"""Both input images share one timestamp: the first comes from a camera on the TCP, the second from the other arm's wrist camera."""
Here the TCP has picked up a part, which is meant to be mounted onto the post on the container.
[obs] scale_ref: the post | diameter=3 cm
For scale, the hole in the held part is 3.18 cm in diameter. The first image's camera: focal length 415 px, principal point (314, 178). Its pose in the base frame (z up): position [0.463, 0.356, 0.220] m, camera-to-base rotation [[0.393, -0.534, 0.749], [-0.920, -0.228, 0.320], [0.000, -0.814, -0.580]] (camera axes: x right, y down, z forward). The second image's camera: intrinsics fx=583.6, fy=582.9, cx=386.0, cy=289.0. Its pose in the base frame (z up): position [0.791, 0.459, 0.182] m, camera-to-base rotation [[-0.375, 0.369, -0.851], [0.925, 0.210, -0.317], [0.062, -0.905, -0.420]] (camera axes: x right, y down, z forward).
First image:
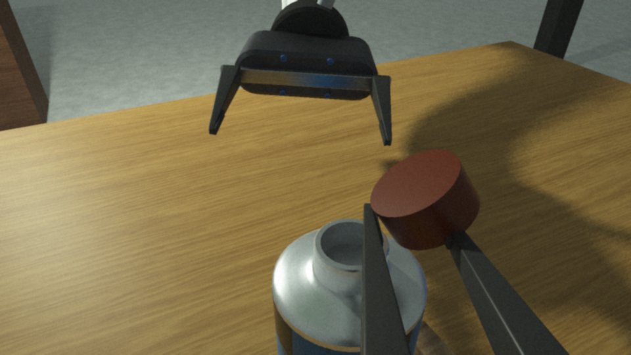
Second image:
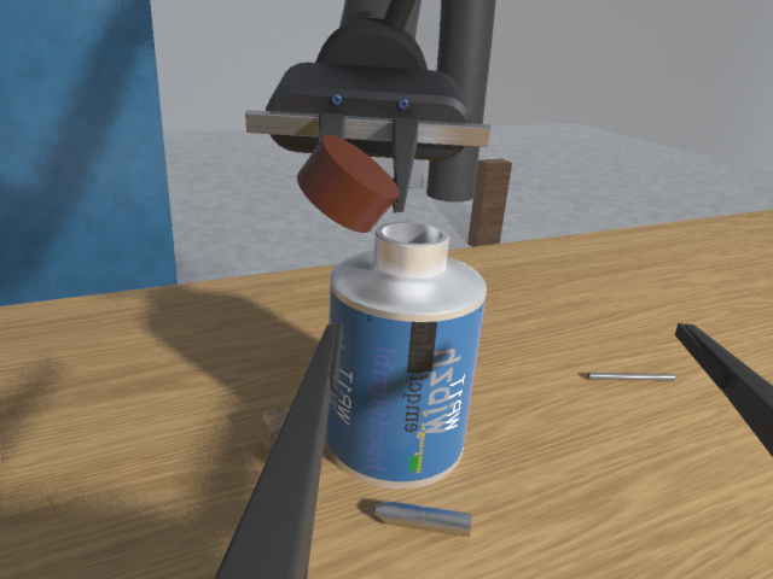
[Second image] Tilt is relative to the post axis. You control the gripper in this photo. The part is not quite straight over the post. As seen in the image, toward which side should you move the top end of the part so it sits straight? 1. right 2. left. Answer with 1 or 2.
2

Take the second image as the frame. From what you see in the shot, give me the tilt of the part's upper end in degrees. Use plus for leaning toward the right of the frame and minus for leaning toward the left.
34°

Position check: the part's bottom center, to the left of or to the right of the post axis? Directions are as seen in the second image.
Left

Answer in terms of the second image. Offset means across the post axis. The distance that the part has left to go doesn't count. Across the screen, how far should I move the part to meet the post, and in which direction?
31.1 mm to the right

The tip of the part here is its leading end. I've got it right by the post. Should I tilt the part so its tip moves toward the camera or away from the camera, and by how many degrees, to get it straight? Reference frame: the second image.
Tip toward the camera, 5°

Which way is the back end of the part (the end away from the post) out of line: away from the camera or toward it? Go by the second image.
Toward it

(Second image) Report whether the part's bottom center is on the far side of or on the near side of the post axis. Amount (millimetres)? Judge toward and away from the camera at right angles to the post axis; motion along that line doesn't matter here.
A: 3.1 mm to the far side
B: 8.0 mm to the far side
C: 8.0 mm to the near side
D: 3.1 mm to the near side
D
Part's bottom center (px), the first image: (433, 215)
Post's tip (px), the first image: (351, 242)
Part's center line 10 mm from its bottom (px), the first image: (422, 196)
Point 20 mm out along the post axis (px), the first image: (354, 202)
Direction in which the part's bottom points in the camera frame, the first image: [0.55, 0.73, 0.41]
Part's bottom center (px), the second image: (335, 201)
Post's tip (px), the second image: (412, 232)
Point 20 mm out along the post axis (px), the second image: (416, 184)
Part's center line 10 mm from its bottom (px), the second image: (350, 182)
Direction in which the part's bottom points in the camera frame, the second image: [-0.60, 0.69, 0.40]
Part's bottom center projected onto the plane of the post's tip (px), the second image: (334, 230)
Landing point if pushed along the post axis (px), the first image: (428, 237)
